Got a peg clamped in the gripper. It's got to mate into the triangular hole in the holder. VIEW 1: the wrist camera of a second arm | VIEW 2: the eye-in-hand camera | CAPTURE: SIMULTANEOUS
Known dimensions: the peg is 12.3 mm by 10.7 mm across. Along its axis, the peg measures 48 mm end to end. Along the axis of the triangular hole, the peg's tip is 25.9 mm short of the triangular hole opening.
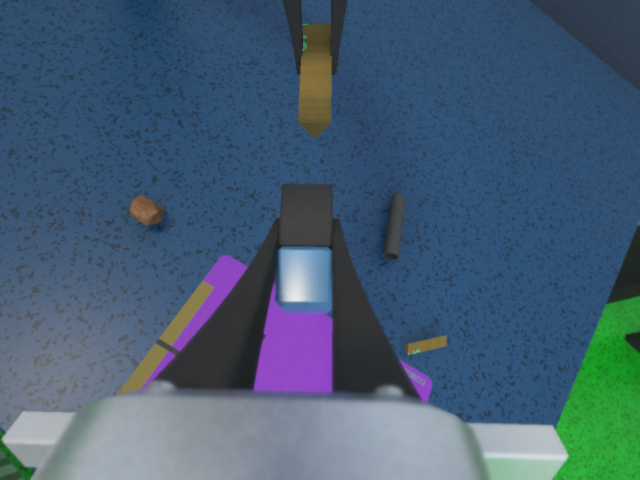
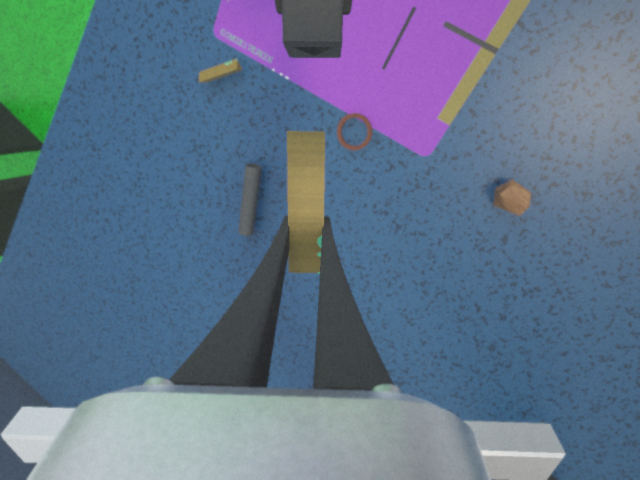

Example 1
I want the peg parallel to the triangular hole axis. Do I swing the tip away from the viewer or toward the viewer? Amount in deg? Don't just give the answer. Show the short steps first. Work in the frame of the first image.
Tip at [314, 128]
30 mm back along its center line: [316, 65]
If it were straight, that would be at [316, 65]
The difference has a component of 0.0 px away from the viewer
At about 1.88 px/mm, that's 0.0 / 1.88 = 0.0 mm
Its back end leans asin(0.0 / 30) = 0° that way
=> 0°
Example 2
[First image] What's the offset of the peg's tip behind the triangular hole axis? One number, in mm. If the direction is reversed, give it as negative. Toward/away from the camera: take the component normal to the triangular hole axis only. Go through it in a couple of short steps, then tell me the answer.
The first image: tip at [314, 128], triangular hole at [308, 196]
The second image: tip at [306, 131], triangular hole at [313, 50]
Let g be the gap along the axis, d the offset away from the first image's camera, and s the offset to the right in the first image
s ≈ 1.5 mm
In the first image it looks 26.0 mm out along the axis: 0.91 g - 0.42 d = 26.0
In the second image it looks 23.9 mm out along the axis: 0.97 g + 0.23 d + 0.03 s = 23.9
Solving: g = 25.9 mm, d = -5.7 mm
=> -5.7
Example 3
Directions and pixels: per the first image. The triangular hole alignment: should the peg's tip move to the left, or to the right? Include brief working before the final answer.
Tip at [314, 128], triangular hole at [308, 196]
Gap along the axis ≈ 25.9 mm
Pushed straight in, it lands at [312, 189]
Its miss has a component of 3.9 px to the right
Scale that way ≈ 2.7 px/mm
Offset = 3.9 / 2.7 = 1.4 mm
=> left
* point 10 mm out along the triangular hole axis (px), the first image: [309, 172]
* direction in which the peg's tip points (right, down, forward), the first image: [-0.02, 0.95, -0.31]
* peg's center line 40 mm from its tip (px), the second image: [306, 247]
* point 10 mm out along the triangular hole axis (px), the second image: [313, 83]
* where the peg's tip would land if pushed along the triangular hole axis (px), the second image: [307, 45]
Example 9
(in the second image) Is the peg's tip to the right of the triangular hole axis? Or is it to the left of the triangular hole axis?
left
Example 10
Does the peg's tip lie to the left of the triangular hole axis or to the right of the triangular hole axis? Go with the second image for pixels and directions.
left
